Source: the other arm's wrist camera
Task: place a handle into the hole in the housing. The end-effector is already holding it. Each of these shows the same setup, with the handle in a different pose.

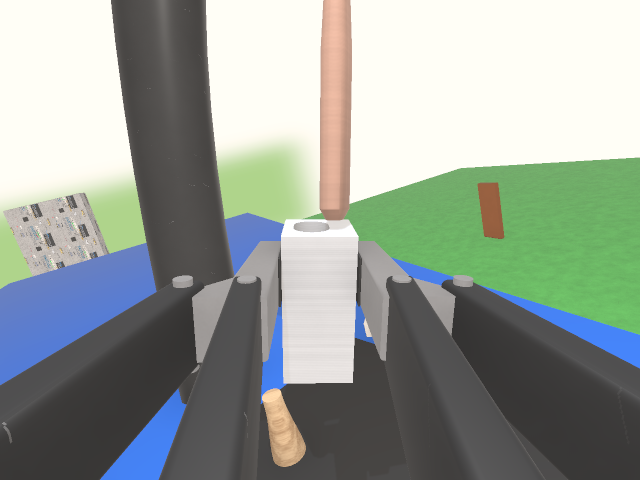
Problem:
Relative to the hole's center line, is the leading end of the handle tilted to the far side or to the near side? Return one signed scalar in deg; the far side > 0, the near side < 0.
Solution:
-6.4
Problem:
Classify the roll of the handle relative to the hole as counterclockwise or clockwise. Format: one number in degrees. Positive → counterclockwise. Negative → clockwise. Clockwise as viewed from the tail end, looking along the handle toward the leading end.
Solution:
-24.7
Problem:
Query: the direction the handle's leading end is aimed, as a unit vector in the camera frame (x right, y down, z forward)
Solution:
[-0.01, 0.99, 0.14]
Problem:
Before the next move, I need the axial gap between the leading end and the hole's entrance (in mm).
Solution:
2.7

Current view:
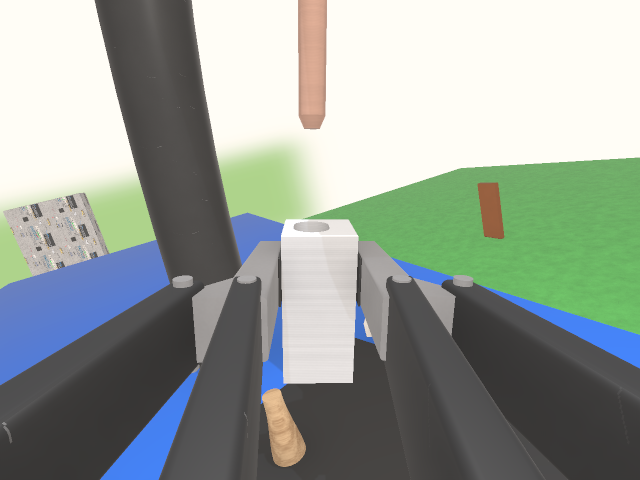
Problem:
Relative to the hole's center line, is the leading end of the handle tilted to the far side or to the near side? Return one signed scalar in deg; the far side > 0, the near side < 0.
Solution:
0.0
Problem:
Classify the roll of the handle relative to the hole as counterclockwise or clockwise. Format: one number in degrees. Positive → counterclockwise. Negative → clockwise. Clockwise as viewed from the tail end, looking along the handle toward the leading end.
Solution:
0.0
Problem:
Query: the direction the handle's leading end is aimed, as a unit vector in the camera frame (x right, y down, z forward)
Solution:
[-0.01, 0.97, 0.25]
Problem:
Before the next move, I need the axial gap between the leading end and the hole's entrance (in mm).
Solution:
34.2

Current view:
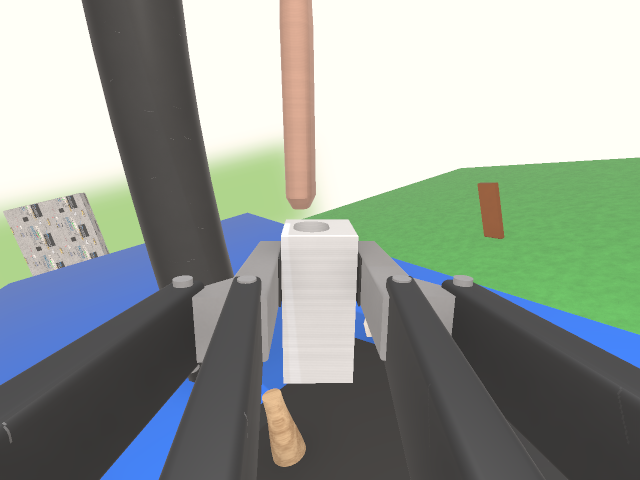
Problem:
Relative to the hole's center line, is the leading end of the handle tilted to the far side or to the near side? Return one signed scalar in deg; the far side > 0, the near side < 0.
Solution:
+0.2
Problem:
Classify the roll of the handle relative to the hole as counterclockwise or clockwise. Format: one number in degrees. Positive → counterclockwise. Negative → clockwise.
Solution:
-15.4
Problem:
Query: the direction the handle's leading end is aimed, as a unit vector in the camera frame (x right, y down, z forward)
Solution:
[0.01, 0.97, 0.25]
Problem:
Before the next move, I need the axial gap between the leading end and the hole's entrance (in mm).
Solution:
7.5

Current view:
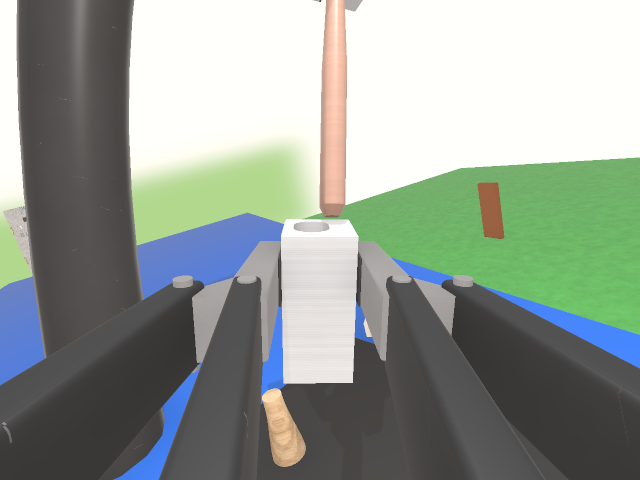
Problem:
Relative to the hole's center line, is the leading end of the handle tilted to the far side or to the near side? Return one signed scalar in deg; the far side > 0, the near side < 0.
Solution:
-17.1
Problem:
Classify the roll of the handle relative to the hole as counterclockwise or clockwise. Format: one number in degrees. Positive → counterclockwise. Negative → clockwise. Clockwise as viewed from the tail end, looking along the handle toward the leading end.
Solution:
+6.9
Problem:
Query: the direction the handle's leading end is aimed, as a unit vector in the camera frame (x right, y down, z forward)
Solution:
[-0.02, 1.00, -0.05]
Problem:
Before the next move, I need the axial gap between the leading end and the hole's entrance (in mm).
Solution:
2.5

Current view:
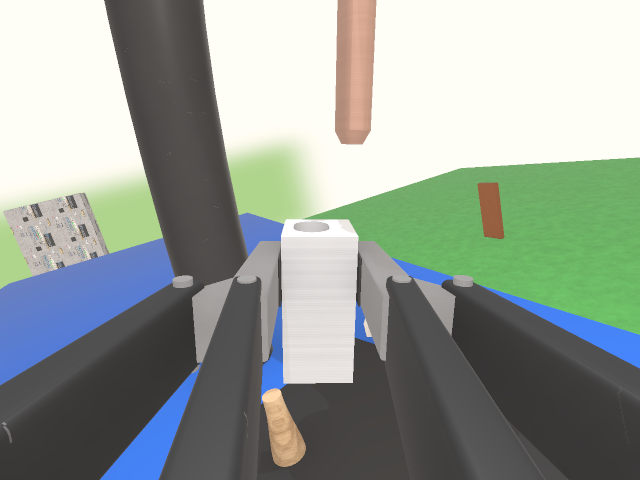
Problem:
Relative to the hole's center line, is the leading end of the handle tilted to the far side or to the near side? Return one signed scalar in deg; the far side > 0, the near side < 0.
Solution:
0.0
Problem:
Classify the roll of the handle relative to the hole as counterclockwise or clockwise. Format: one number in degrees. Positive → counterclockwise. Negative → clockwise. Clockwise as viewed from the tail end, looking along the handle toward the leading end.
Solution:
+19.3
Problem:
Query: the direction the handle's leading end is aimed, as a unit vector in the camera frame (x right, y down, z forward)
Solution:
[-0.01, 0.97, 0.25]
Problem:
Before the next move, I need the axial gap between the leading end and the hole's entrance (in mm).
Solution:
29.1

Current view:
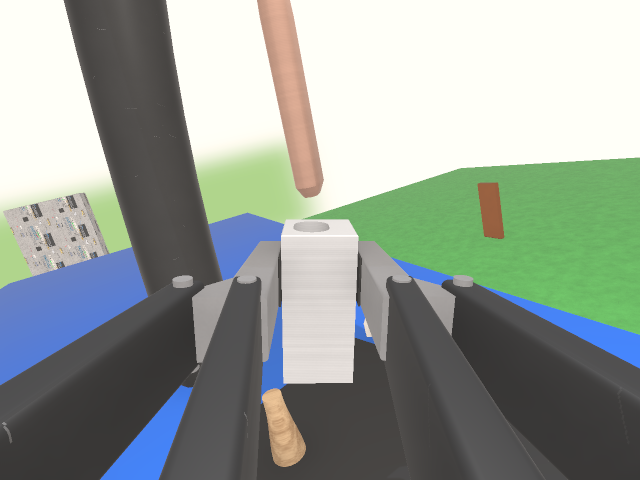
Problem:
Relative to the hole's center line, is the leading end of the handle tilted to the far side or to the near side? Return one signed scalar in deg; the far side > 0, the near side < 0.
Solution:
+4.4
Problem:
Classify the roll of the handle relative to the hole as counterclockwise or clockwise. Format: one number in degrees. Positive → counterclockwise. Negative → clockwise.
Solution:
-16.2
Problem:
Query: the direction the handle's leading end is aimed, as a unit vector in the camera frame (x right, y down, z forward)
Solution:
[0.19, 0.93, 0.32]
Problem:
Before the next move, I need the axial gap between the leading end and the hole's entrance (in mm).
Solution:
11.3

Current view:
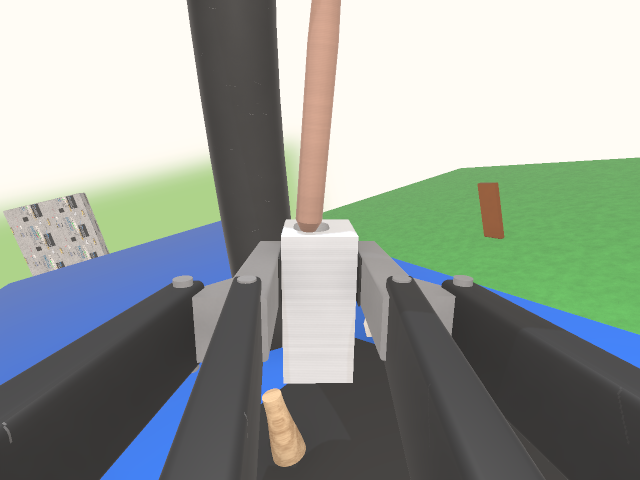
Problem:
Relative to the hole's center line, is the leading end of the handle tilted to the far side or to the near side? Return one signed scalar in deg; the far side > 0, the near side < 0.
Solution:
+6.5
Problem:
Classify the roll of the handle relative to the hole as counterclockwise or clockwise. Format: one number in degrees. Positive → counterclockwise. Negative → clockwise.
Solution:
-0.8
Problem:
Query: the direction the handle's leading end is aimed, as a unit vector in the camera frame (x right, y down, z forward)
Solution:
[-0.08, 0.93, 0.35]
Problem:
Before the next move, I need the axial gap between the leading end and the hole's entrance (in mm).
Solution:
0.7

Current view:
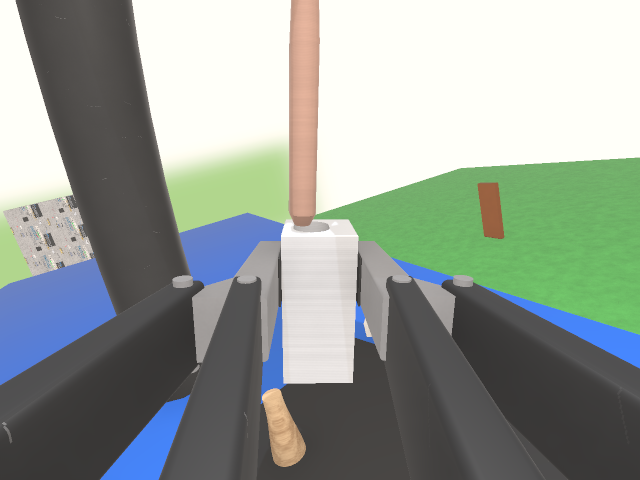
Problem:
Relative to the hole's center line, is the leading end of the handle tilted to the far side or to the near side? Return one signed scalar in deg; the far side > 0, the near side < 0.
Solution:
+1.2
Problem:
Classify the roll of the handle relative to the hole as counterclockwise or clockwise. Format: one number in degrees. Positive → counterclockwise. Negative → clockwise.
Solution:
+5.7
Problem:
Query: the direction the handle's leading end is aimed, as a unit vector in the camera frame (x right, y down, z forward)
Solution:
[-0.03, 0.96, 0.27]
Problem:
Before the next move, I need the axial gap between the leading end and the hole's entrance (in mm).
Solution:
2.1
